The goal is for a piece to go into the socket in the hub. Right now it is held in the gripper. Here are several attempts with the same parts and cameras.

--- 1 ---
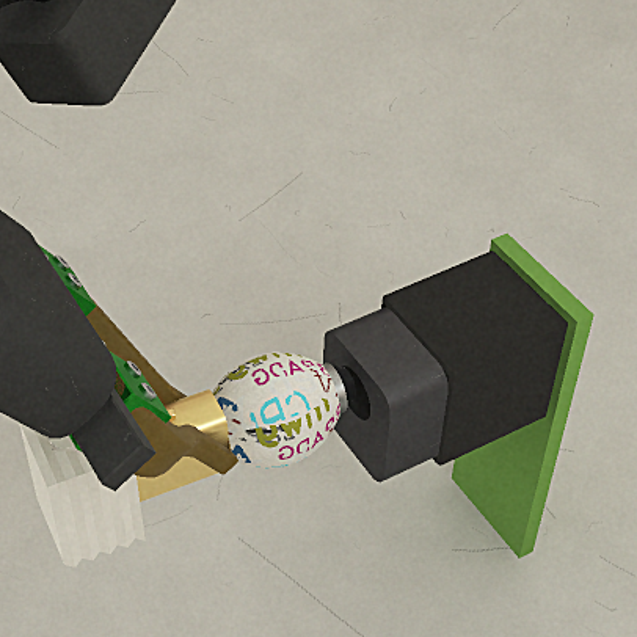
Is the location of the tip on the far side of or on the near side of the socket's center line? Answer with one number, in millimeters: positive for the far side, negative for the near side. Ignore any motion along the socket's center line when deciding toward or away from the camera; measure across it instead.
-2
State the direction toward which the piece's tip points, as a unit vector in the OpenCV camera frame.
[0.92, -0.31, 0.22]

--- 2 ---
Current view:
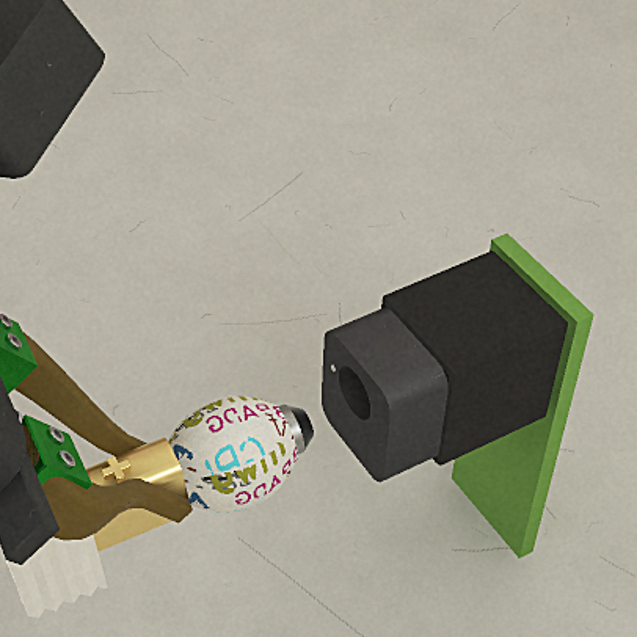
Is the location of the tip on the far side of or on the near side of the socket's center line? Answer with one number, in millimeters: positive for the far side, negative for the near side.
4
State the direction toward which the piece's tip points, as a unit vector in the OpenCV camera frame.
[0.92, -0.35, 0.19]
